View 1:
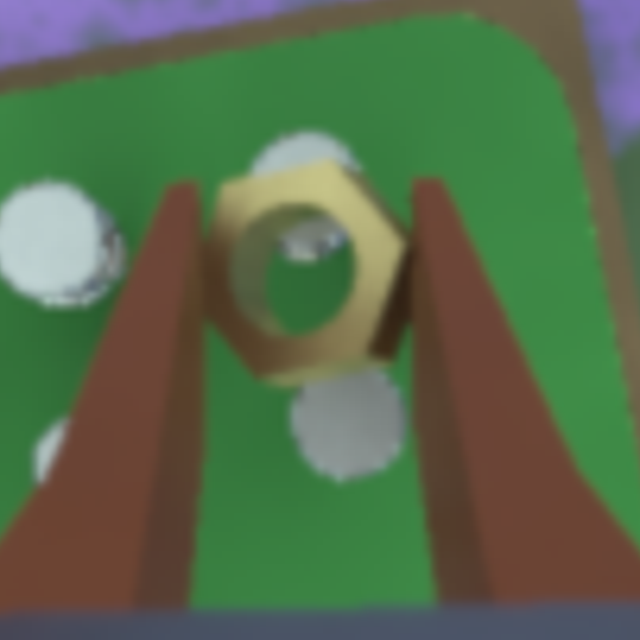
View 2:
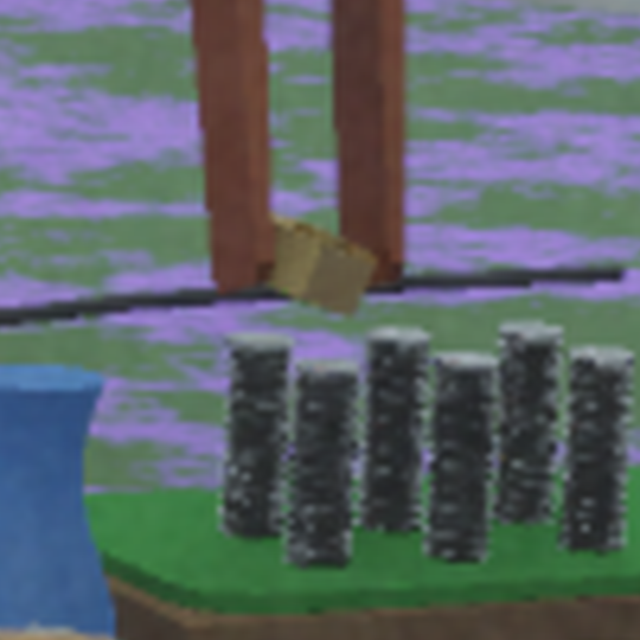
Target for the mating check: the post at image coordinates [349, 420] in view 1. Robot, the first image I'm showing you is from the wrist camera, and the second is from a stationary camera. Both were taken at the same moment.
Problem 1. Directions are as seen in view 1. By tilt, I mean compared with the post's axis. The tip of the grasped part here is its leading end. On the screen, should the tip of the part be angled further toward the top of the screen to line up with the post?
Yes

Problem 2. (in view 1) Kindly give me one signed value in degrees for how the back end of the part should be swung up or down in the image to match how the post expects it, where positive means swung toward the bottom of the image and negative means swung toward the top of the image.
+5.1°

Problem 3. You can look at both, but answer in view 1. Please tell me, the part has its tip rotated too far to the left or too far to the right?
Too far to the right.

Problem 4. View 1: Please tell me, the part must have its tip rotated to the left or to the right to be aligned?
To the left.

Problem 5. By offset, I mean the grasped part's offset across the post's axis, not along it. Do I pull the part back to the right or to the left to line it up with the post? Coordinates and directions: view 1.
right

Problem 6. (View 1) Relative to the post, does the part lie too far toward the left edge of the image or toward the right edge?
It lies too far toward the left edge.

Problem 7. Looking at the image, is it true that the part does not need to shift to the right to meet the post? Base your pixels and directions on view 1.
No

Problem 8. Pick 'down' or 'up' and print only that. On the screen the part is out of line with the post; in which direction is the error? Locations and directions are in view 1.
up

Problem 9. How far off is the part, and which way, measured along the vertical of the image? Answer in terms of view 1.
9 mm toward the top

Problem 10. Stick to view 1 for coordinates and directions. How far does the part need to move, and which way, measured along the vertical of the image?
9 mm toward the bottom
